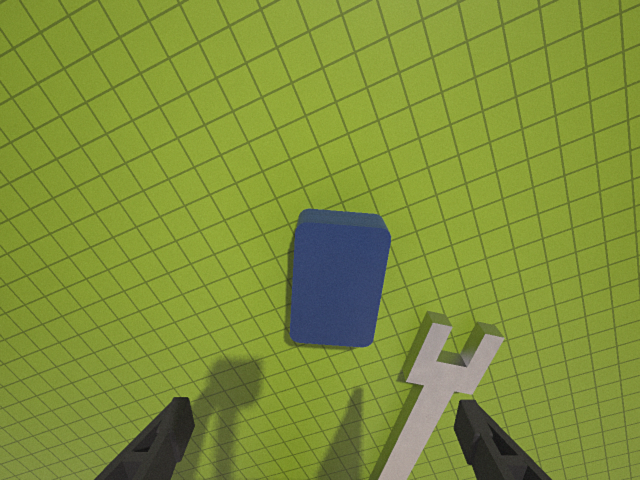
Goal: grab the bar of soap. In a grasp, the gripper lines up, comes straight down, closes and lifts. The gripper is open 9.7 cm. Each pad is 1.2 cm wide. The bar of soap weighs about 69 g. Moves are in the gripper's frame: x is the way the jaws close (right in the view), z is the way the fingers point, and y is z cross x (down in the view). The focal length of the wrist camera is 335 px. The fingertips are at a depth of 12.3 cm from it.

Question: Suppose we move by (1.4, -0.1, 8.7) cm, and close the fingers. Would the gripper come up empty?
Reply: No

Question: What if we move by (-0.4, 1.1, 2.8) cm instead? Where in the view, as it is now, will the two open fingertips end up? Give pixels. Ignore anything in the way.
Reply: (209, 376) and (421, 377)

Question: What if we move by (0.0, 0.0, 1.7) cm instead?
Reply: (207, 376) and (440, 378)
